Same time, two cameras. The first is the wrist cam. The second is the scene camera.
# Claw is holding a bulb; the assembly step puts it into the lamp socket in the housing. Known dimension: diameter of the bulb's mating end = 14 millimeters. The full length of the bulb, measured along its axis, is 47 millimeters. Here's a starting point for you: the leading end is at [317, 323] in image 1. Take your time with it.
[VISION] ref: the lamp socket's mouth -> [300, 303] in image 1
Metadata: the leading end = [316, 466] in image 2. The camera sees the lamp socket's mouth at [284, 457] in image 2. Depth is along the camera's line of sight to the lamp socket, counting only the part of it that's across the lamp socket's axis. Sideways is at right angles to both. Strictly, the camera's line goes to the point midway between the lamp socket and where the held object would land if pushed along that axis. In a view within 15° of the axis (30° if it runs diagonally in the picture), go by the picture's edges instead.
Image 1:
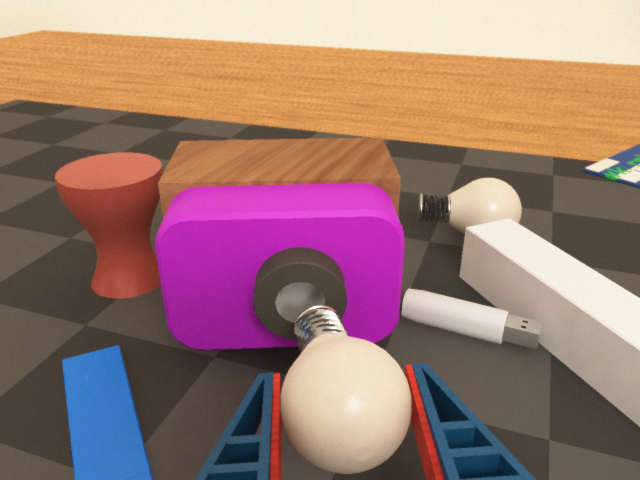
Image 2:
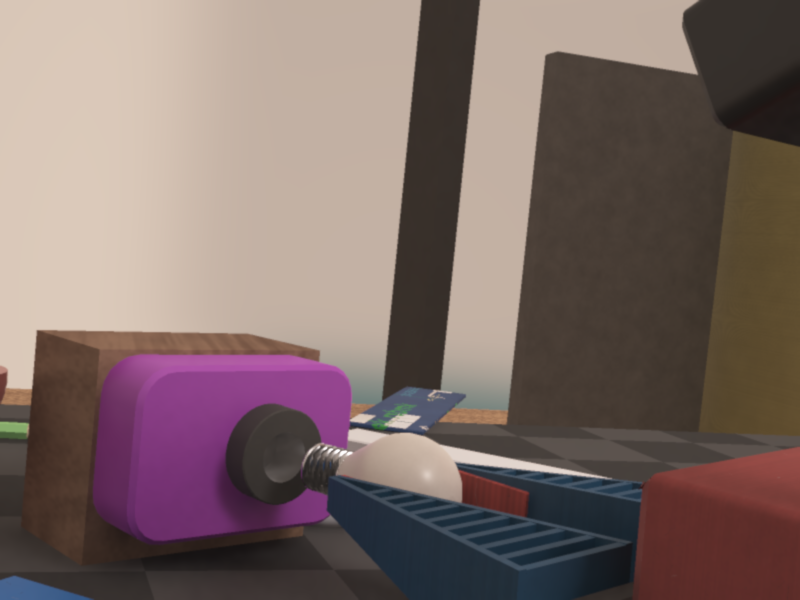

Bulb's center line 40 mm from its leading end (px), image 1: [354, 428]
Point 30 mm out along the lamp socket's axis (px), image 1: [302, 370]
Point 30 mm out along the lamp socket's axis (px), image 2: [349, 481]
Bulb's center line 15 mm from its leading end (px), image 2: [356, 477]
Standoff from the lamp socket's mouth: 9.4 mm
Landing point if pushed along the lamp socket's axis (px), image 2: [296, 459]
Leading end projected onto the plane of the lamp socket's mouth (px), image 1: [315, 305]

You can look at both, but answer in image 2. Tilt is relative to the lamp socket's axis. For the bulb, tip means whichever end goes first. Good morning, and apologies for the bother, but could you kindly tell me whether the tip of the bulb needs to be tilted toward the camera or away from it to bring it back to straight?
Away

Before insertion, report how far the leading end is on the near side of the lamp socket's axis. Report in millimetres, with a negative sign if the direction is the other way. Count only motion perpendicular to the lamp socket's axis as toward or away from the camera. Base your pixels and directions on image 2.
-4.7

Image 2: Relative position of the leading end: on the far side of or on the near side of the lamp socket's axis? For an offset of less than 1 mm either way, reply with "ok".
Far side
